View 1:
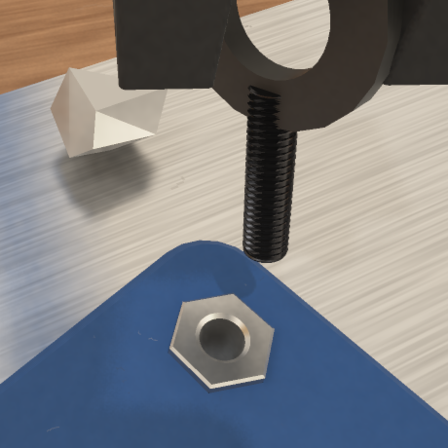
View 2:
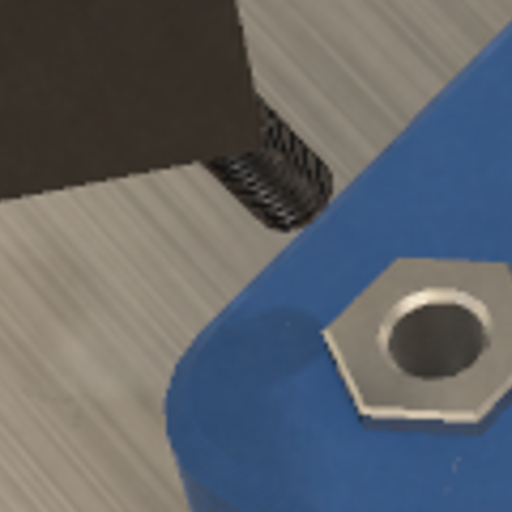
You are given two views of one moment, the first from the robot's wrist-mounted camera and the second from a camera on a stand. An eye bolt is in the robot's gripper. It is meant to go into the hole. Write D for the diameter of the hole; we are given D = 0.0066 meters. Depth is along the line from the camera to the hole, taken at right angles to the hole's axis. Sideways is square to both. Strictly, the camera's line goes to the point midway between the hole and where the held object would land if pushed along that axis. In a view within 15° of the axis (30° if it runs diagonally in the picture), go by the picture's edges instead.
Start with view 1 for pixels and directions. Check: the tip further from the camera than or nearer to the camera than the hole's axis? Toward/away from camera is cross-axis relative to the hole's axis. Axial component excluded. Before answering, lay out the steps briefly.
View 1: tip at (264, 249), hole at (222, 337)
View 2: tip at (294, 194), hole at (435, 334)
Let g be the gap along the axis, d the offset away from view 1's camera, and s the offset to the right in view 1
s ≈ 1.0 mm
In view 1 it looks 12.9 mm out along the axis: 0.46 g + 0.89 d - 0.01 s = 12.9
In view 2 it looks -7.0 mm across the axis (right is positive): -0.9 d + 0.45 s = -7.0
Solving: g = 12.0 mm, d = 8.3 mm
Answer: further
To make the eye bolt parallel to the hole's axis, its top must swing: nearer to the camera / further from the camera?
nearer
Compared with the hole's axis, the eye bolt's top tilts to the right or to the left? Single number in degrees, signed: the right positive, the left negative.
-13
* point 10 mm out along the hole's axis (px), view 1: (235, 304)
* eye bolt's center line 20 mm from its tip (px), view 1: (272, 118)
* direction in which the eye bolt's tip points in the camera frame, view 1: [0.11, 0.81, 0.57]
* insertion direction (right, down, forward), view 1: [0.00, 0.59, 0.80]
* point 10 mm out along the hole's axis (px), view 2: (415, 244)
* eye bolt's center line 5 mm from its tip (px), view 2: (260, 160)
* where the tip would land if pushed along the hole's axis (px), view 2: (322, 304)
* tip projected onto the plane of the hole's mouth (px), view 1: (247, 293)
